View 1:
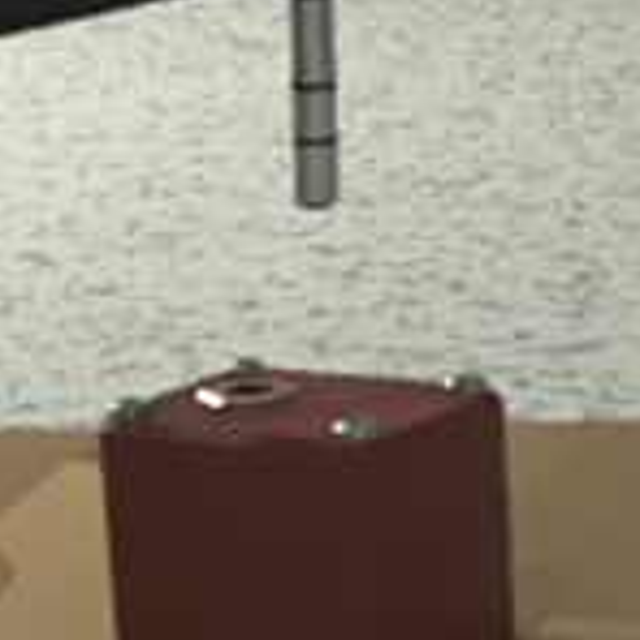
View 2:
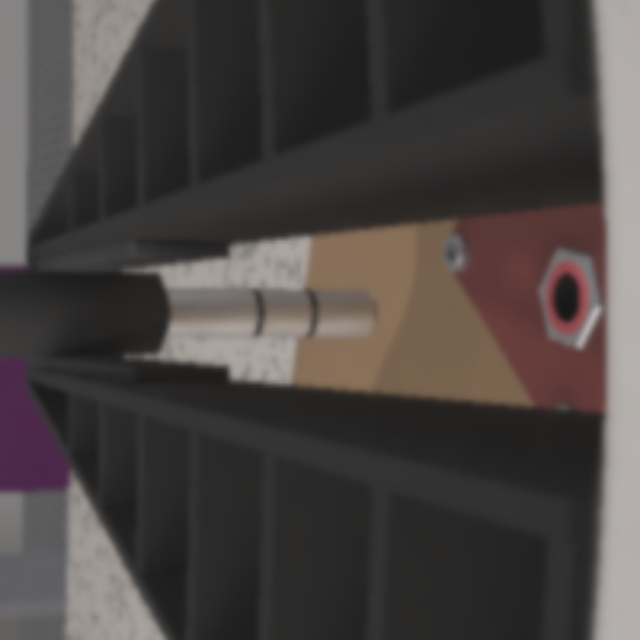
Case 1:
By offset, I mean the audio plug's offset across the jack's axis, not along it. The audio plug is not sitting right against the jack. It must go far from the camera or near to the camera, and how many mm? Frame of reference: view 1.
Near to the camera, by 3 mm.
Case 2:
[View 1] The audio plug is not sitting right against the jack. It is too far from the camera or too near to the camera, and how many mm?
Too far from the camera, by 3 mm.
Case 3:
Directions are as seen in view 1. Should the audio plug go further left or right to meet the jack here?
left
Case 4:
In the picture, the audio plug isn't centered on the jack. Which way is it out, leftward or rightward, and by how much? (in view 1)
Rightward, 11 mm
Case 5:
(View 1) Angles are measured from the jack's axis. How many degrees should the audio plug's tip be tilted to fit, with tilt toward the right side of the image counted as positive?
2°
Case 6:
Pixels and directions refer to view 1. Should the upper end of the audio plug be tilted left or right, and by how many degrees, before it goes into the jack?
Left, 2 degrees
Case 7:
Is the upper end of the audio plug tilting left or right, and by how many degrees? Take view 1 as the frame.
Right, 2 degrees
